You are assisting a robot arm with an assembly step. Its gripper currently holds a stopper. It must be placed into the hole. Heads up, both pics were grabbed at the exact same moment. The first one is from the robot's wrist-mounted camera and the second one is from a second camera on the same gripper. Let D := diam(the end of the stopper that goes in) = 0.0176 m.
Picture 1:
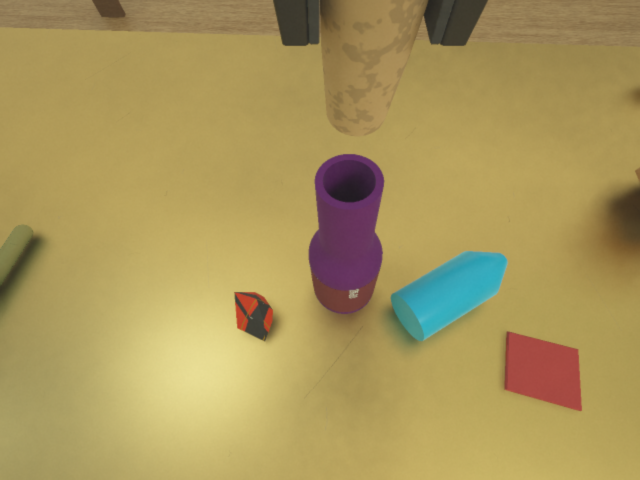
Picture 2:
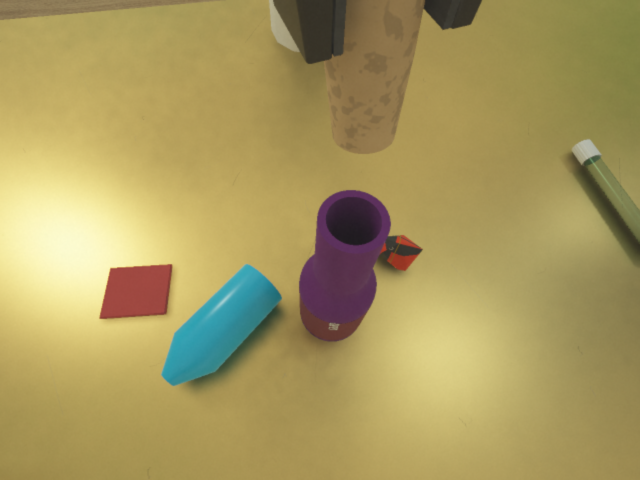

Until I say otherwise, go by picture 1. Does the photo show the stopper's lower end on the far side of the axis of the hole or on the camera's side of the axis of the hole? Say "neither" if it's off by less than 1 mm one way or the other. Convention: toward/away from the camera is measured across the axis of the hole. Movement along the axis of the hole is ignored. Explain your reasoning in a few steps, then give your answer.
Picture 1: bottom at (356, 111), hole at (349, 180)
Picture 2: bottom at (363, 133), hole at (353, 220)
Let g be the gap along the axis, d the offset away from picture 1's camera, and s the offset to the right in picture 1
s ≈ 0.8 mm
In picture 1 it looks 17.1 mm out along the axis: 0.61 g + 0.79 d = 17.1
In picture 2 it looks 20.6 mm out along the axis: 0.53 g - 0.73 d - 0.43 s = 20.6
Solving: g = 33.6 mm, d = -4.3 mm
Answer: Camera's side
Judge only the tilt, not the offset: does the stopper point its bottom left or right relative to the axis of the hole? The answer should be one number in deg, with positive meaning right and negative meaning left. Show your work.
Bottom at (356, 111)
20 mm back along its center line: (366, 40)
If it were straight, that would be at (361, 29)
The difference has a component of 5.8 px right
At about 5.16 px/mm, that's 5.8 / 5.16 = 1.1 mm
Its back end leans asin(1.1 / 20) = 3° that way, so its bottom points left
Answer: -3
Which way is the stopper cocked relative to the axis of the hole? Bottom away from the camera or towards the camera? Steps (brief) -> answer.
Bottom at (356, 111)
20 mm back along its center line: (366, 40)
If it were straight, that would be at (361, 29)
The difference has a component of 9.8 px towards the camera
At about 3.1 px/mm, that's 9.8 / 3.1 = 3.2 mm
Its back end leans asin(3.2 / 20) = 9° that way, so its bottom points away from the camera
Answer: Away
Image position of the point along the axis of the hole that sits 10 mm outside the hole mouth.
(350, 160)
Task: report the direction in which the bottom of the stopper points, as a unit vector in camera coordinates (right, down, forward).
[0.00, 0.32, 0.95]
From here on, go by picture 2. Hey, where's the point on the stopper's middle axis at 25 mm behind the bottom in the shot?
(370, 16)
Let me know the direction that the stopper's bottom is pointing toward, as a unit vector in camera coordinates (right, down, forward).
[0.05, 0.58, 0.81]
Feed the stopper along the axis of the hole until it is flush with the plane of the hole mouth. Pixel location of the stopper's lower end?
(347, 209)
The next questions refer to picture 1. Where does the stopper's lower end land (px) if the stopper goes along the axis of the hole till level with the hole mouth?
(351, 190)
